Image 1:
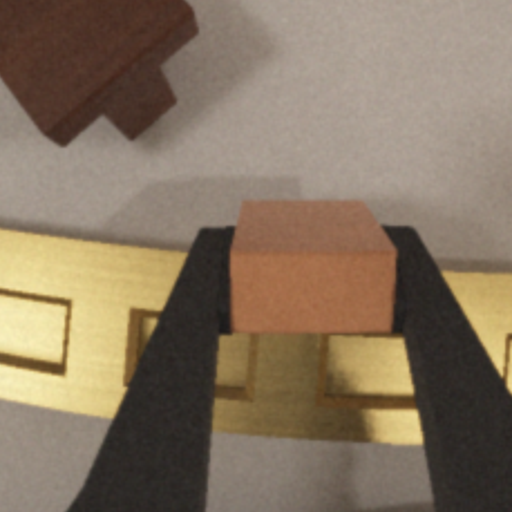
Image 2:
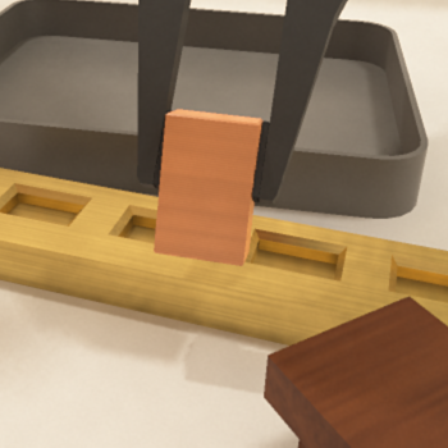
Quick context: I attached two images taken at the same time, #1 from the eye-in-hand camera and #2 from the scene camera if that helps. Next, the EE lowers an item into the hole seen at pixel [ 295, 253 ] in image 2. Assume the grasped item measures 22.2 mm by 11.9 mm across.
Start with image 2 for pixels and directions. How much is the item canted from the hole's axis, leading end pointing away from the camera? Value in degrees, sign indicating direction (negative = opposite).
-19
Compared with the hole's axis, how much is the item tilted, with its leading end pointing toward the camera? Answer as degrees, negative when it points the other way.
19
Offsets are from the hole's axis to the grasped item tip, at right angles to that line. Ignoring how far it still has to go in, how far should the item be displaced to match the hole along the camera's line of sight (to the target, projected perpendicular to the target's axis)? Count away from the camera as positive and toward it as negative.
+23 mm
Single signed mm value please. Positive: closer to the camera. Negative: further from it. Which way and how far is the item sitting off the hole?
23
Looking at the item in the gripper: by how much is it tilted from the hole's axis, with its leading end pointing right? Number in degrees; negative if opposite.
-2
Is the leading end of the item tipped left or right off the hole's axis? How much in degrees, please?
2° left
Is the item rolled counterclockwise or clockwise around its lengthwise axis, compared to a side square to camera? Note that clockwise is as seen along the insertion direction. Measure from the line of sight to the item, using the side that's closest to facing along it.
Clockwise
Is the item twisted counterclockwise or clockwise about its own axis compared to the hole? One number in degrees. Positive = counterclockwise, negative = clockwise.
5
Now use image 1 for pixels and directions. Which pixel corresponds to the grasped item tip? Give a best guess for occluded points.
[302, 230]
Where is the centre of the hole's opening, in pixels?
[190, 355]
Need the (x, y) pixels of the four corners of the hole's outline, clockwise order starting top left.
[137, 317], [250, 329], [244, 392], [132, 378]
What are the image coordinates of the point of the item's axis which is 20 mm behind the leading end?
[308, 262]
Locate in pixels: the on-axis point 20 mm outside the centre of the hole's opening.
[176, 367]
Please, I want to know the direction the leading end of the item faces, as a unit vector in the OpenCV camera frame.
[0.00, -0.08, 1.00]
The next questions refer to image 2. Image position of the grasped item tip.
[202, 253]
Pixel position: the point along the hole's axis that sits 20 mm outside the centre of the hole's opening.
[302, 193]
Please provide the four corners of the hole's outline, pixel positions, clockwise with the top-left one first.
[259, 233], [339, 248], [334, 275], [249, 258]
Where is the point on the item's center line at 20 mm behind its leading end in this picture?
[209, 175]
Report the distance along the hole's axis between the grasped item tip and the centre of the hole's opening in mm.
14 mm
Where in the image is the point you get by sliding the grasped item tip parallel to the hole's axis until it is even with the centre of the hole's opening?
[200, 296]
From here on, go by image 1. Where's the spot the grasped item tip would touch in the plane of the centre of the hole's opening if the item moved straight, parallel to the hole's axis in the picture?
[299, 235]
